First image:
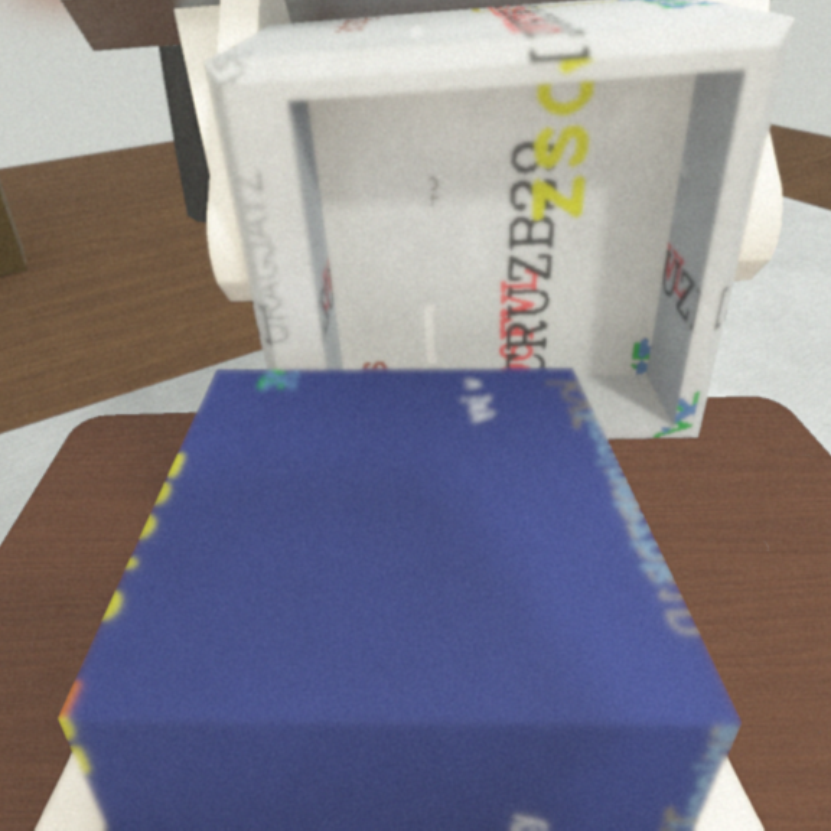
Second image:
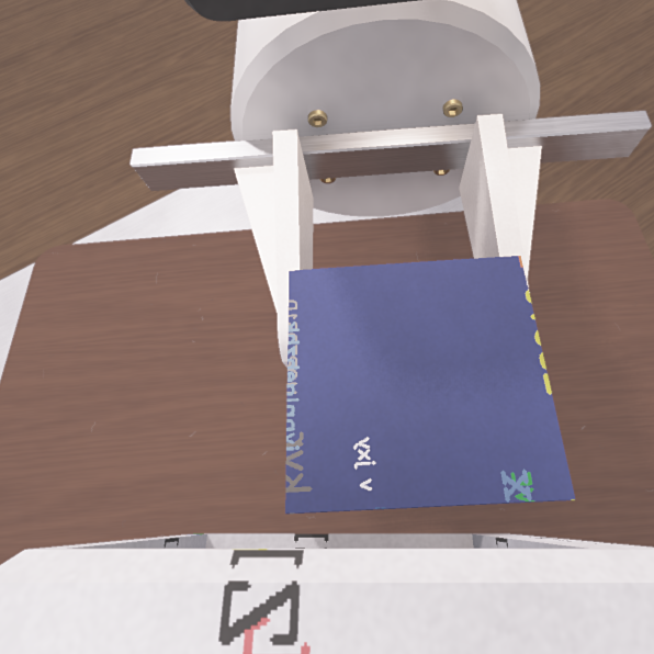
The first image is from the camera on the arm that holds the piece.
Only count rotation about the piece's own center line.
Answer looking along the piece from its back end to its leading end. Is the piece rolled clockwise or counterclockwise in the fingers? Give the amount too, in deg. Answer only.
0°
